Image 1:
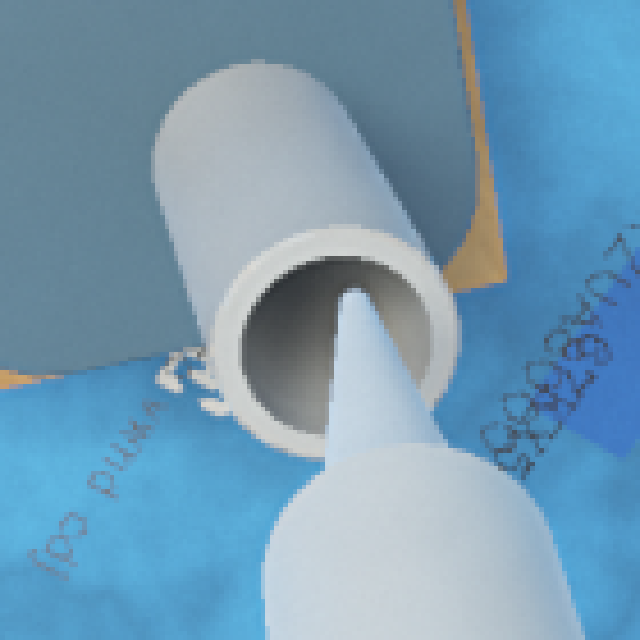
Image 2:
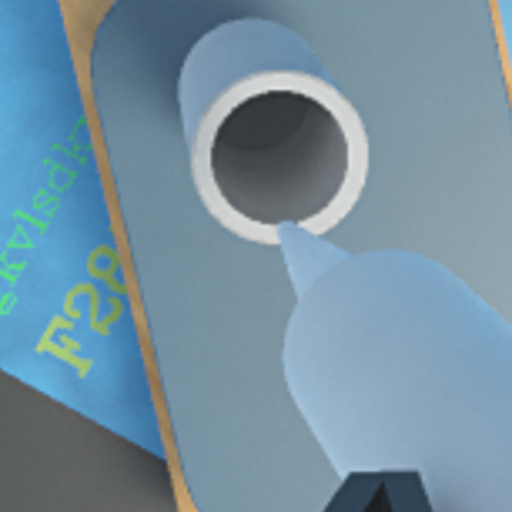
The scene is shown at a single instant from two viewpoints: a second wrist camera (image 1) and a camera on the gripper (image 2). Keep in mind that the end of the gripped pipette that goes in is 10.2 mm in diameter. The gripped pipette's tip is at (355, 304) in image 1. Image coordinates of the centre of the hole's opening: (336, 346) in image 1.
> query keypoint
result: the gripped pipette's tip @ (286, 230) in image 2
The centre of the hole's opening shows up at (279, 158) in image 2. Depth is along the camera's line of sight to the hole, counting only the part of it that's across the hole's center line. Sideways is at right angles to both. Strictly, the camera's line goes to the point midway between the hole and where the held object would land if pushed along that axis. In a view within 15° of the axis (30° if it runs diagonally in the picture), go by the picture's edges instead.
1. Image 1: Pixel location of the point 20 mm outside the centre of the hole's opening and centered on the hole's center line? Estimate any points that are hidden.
(382, 450)
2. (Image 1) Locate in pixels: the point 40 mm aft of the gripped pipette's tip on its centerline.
(401, 541)
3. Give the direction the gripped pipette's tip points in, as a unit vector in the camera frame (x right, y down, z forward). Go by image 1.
[0.10, -0.38, 0.92]
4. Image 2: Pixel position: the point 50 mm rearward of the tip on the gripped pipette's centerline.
(400, 369)
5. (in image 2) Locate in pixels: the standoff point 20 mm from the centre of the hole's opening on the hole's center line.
(295, 196)
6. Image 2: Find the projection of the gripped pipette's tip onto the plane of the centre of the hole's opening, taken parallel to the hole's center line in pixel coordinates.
(280, 214)
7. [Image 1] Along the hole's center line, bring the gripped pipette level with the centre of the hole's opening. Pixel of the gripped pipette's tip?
(338, 270)
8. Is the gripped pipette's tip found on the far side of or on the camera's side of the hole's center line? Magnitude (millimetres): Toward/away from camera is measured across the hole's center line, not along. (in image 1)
camera's side, 5 mm
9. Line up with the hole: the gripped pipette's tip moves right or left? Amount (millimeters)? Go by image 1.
left, 2 mm
